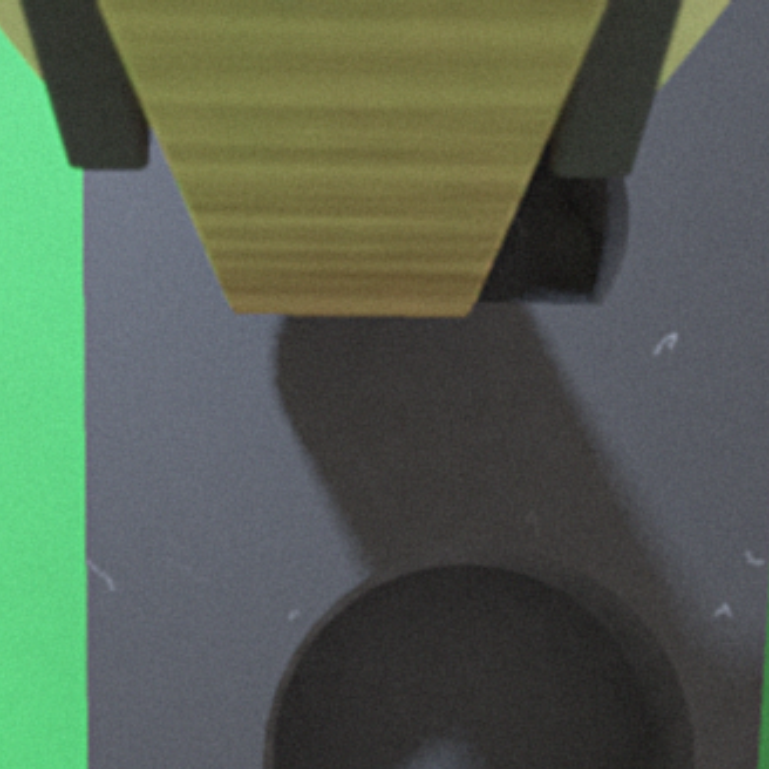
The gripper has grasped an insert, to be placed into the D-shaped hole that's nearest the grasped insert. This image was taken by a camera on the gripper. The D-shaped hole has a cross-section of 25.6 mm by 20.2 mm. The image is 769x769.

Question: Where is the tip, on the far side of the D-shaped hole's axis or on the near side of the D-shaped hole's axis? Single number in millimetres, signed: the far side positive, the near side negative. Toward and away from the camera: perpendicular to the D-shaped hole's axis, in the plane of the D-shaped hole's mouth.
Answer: -6

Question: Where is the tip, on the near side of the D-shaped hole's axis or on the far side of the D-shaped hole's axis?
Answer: near side

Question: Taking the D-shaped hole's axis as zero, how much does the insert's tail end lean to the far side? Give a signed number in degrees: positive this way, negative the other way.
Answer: -5

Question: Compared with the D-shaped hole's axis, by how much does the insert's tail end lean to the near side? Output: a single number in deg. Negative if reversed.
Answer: 5

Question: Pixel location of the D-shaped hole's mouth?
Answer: [495, 221]

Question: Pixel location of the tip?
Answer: [350, 228]

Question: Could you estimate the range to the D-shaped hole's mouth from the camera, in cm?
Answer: 13.1 cm

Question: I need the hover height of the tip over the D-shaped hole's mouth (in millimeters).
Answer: 9 mm

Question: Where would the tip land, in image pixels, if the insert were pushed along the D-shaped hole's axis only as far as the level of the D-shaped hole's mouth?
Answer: [350, 265]
